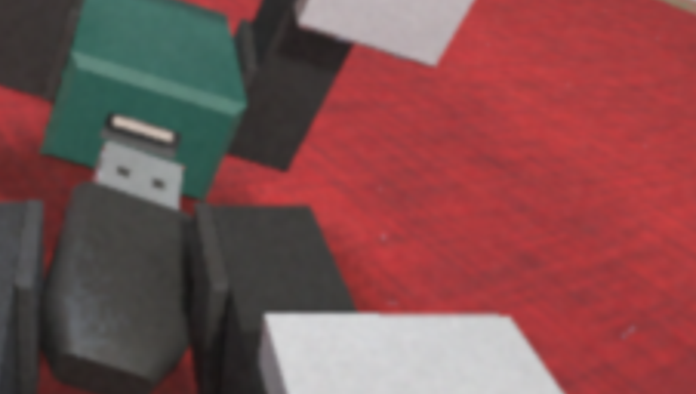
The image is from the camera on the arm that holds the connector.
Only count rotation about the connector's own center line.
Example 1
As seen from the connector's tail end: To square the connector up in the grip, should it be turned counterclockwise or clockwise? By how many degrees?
counterclockwise, 17°
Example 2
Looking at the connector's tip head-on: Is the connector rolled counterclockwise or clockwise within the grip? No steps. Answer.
counterclockwise
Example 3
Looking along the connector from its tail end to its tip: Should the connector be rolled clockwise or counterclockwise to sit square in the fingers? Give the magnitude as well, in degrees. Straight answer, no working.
counterclockwise, 17°
